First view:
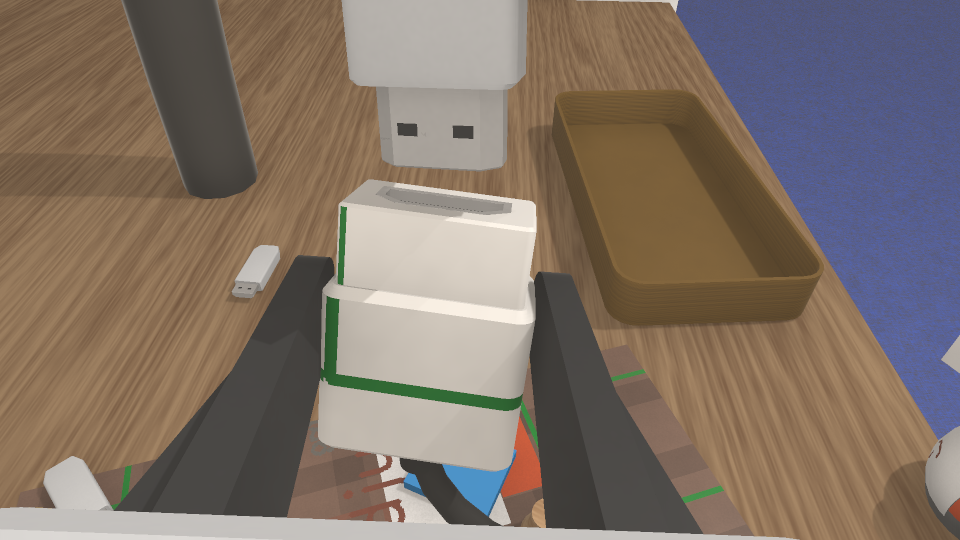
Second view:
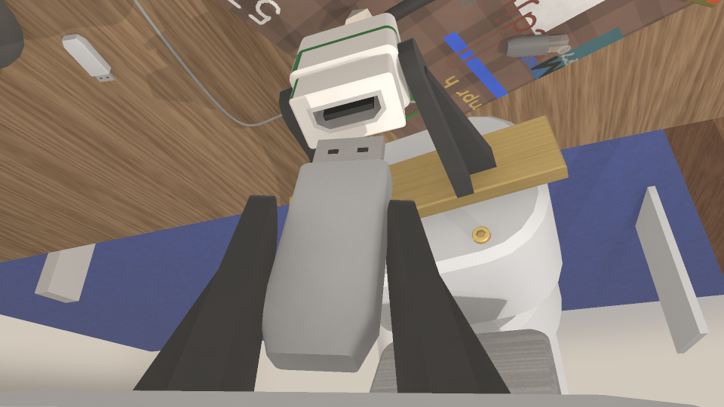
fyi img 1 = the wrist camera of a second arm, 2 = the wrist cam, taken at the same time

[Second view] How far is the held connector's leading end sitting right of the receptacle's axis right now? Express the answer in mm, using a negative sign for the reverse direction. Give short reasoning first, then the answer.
Tip at (352, 145), receptacle at (348, 114)
Gap along the axis ≈ 5.5 mm
Pushed straight in, it lands at (353, 131)
Its miss has a component of 7.0 px right
Scale that way ≈ 4.57 px/mm
Offset = 7.0 / 4.57 = 1.5 mm
So: +1.5
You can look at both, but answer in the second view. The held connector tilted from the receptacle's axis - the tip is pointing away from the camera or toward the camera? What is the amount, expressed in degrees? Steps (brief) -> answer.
Tip at (352, 145)
30 mm back along its center line: (331, 262)
If it were straight, that would be at (344, 247)
The difference has a component of 18.0 px away from the camera
At about 4.12 px/mm, that's 18.0 / 4.12 = 4.4 mm
Its rear end leans asin(4.4 / 30) = 8° that way, so its tip points toward the camera
So: 8 deg toward
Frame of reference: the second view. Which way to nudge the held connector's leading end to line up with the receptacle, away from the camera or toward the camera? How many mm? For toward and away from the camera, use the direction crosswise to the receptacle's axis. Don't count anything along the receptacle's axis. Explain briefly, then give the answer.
The second view: tip at (352, 145), receptacle at (348, 114)
The first view: tip at (442, 163), receptacle at (444, 201)
Let g be the gap along the axis, d the offset away from the second view's camera, and s the offset to the right in the second view
s ≈ 1.5 mm
In the second view it looks 6.4 mm out along the axis: 0.5 g + 0.87 d - 0.01 s = 6.4
In the first view it looks 4.2 mm out along the axis: 0.97 g - 0.23 d - 0.12 s = 4.2
Solving: g = 5.5 mm, d = 4.2 mm
So: 4.2 mm toward
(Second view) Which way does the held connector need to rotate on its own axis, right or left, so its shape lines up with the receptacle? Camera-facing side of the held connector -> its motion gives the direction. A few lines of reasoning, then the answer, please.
Across its tip, its midline runs from (321, 147) to (385, 143)
Matched to the receptacle, that would run from (322, 150) to (384, 139)
So it's rolled about 8° right
So: left
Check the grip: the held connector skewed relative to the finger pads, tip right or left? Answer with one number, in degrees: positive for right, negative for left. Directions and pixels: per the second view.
+7
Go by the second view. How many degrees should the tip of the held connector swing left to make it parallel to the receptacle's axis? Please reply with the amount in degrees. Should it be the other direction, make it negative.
+4
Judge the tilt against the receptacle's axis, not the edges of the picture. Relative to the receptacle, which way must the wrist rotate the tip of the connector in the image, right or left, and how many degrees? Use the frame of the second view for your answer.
Left, 4 degrees
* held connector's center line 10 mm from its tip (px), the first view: (438, 71)
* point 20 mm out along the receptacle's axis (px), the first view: (461, 27)
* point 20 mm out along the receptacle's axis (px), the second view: (342, 169)
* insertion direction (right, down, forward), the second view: [0.03, -0.64, 0.76]
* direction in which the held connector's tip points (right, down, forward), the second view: [0.11, -0.74, 0.66]
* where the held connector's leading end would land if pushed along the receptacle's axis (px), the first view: (437, 210)
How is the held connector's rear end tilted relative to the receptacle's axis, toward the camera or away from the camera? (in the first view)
toward
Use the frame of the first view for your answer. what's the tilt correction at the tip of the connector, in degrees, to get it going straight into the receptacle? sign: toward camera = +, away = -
+5°
